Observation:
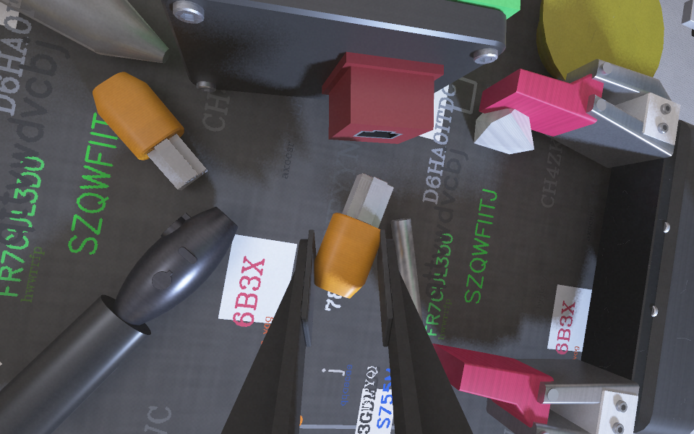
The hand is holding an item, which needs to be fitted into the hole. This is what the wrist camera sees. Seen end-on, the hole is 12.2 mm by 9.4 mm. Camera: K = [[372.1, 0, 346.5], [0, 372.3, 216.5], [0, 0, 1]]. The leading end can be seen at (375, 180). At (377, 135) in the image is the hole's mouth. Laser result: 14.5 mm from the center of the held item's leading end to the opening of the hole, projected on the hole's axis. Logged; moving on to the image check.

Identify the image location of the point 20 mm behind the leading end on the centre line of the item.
(353, 236)
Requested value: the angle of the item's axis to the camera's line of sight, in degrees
78
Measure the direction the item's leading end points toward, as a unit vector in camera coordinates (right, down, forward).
[0.37, -0.93, 0.08]
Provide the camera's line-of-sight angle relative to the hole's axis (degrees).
79
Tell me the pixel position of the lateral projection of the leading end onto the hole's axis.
(376, 179)
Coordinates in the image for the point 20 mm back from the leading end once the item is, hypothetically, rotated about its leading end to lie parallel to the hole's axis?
(374, 240)
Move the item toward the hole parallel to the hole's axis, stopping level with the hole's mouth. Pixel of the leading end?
(375, 137)
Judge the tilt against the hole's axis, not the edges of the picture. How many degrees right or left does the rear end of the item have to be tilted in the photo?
20° right.
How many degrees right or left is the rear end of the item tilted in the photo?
20° left.
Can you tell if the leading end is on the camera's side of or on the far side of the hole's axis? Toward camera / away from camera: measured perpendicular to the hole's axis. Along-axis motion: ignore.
Far side
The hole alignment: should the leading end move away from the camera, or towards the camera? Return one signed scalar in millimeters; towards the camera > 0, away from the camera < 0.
4.1
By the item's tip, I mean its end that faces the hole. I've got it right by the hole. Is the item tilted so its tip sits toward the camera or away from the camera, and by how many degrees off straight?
Tip away from the camera, 8°
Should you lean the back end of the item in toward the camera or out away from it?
away
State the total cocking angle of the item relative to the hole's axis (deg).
22
